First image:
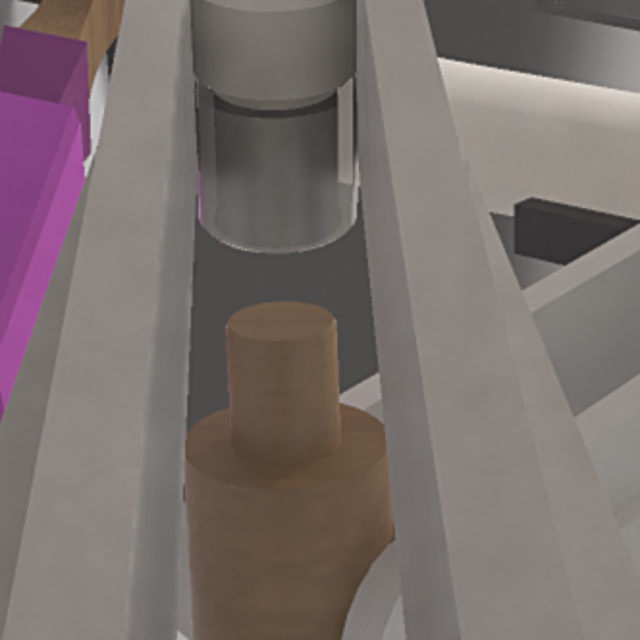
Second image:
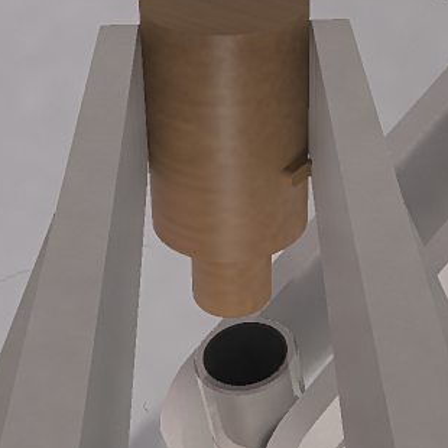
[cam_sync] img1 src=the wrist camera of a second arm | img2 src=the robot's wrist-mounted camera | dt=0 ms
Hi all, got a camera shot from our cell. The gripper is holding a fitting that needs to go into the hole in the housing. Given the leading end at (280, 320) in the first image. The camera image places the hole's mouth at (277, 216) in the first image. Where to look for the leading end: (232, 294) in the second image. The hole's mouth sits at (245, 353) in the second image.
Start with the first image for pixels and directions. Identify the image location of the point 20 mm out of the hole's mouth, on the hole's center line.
(281, 404)

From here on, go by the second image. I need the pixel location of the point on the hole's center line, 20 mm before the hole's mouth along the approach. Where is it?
(219, 241)

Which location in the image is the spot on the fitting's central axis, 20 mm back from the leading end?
(228, 161)

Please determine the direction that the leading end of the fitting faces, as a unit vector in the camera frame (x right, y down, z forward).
[0.01, 0.88, 0.48]

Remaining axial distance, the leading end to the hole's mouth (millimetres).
10.8 mm

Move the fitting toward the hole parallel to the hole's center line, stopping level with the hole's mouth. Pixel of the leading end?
(245, 353)

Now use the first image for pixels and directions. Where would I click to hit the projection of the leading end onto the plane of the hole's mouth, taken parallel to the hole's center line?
(278, 216)

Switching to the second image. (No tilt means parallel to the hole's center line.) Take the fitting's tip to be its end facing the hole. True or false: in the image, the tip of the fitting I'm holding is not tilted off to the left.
False

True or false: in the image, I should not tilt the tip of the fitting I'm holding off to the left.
True

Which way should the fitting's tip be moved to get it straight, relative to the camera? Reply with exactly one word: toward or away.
away

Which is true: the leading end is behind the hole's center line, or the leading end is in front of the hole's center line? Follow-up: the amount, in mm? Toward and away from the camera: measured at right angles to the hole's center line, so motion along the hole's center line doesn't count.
0.1 mm in front

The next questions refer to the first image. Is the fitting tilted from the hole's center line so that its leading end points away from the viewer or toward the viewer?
Away

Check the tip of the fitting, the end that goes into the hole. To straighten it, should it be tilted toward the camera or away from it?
Toward the camera
